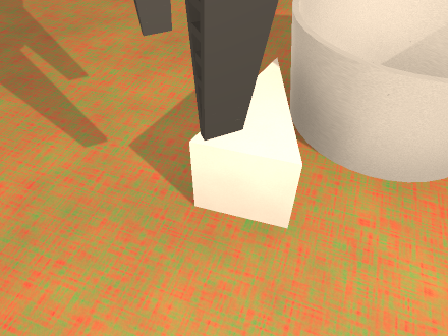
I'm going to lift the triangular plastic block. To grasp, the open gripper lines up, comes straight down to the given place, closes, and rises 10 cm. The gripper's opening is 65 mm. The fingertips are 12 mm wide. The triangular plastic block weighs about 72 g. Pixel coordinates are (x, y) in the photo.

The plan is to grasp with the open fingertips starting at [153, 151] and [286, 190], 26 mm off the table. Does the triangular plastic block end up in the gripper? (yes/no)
no
